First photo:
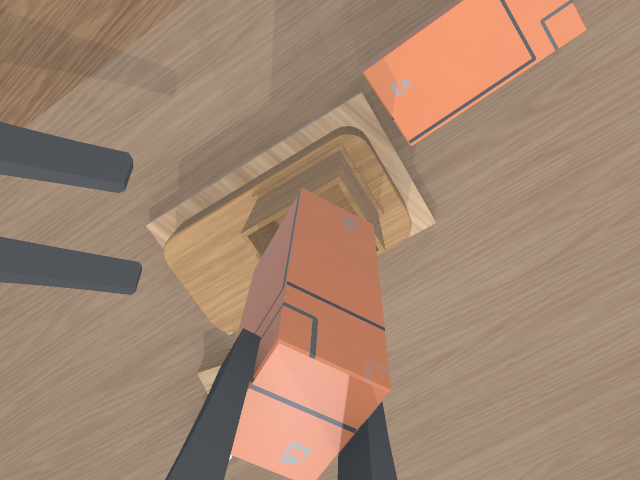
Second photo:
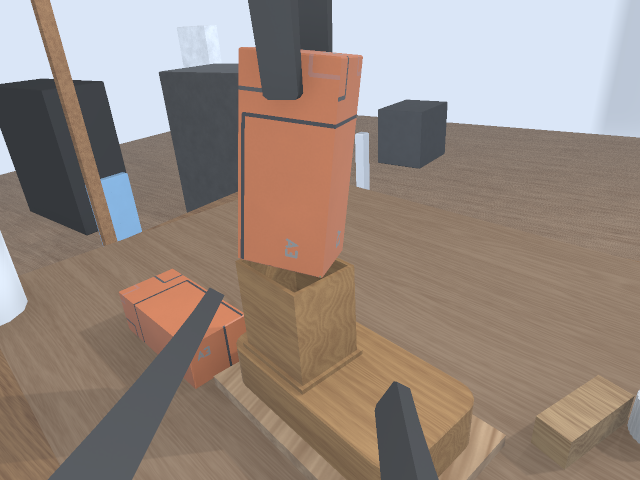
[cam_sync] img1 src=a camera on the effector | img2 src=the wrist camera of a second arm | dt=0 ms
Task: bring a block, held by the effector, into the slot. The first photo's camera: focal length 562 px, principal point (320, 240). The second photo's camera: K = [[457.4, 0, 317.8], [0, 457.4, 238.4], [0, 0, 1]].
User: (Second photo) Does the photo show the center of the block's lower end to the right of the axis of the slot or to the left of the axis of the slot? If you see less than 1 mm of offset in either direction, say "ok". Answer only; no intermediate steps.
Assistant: ok
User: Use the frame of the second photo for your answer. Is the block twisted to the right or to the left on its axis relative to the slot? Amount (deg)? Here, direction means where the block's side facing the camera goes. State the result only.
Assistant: Right, 29°
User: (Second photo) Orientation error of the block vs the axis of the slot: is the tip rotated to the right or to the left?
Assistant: Left
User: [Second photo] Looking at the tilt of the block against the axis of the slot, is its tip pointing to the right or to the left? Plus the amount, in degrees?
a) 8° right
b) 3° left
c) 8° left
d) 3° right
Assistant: c
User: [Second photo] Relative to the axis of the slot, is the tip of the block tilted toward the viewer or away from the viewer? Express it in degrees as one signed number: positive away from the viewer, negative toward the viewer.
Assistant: -1
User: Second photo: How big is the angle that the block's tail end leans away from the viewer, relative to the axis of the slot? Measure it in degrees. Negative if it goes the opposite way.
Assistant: 1
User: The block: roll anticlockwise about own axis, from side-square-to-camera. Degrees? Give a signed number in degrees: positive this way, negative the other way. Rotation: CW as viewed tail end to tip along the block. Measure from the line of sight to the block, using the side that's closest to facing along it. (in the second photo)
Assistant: -21
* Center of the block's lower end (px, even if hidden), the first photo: (312, 246)
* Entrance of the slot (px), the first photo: (313, 243)
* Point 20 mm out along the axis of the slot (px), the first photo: (310, 263)
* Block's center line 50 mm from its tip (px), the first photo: (304, 327)
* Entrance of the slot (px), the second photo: (293, 263)
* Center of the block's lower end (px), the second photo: (292, 254)
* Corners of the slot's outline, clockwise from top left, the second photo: (241, 261), (292, 239), (347, 265), (294, 292)
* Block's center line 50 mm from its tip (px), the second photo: (298, 147)
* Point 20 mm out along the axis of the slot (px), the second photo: (289, 224)
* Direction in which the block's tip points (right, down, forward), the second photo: [-0.07, 0.91, 0.41]
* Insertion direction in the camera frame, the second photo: [0.06, 0.90, 0.43]
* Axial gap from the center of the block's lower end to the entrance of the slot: 4.4 mm
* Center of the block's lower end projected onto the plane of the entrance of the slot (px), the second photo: (292, 263)
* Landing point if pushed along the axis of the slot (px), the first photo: (313, 242)
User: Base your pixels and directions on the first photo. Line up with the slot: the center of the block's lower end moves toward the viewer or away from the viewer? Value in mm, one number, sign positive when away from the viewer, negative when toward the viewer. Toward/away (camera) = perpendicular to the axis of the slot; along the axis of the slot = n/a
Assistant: 0.1
